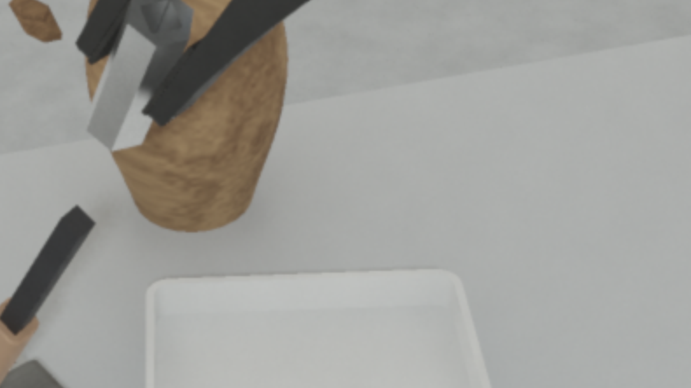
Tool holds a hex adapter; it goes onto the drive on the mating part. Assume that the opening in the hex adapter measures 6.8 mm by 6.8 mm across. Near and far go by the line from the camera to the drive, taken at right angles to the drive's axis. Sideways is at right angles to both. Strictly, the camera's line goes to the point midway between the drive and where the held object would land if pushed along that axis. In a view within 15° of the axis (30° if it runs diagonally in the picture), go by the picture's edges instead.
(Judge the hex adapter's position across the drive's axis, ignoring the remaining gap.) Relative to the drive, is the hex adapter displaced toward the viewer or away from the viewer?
Away from the viewer
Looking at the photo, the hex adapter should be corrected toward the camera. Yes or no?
Yes
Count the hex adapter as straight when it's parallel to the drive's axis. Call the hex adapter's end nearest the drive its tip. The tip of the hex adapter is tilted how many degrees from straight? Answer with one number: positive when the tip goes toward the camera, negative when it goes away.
-9°
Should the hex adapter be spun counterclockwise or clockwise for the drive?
Counterclockwise
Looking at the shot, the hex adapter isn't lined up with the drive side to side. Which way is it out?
Left
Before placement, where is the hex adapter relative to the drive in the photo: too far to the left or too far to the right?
It's too far to the left.
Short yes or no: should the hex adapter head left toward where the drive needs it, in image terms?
No
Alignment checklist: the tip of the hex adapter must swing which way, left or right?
left
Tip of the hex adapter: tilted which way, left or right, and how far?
5° to the right
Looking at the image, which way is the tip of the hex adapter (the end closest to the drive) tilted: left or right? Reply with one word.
right
